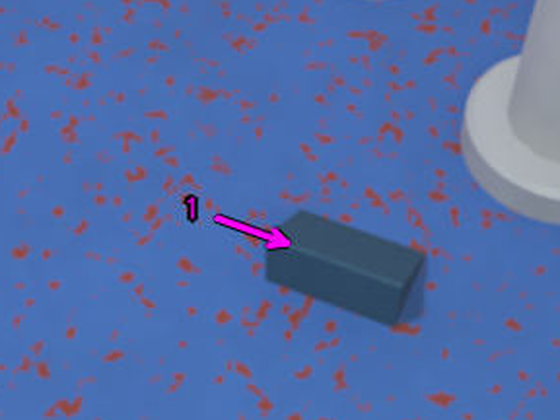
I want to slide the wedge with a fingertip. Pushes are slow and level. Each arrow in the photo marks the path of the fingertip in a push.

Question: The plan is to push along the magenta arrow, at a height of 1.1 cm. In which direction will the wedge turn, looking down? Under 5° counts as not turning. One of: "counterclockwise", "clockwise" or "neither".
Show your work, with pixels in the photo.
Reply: The push goes from (217, 218) to (286, 243).
In the photo, it goes mostly right.
The center of mass is at (342, 264).
The push's line passes through the center of mass.
Pushing right, through the center of mass, slides it with almost no turn.
Answer: neither
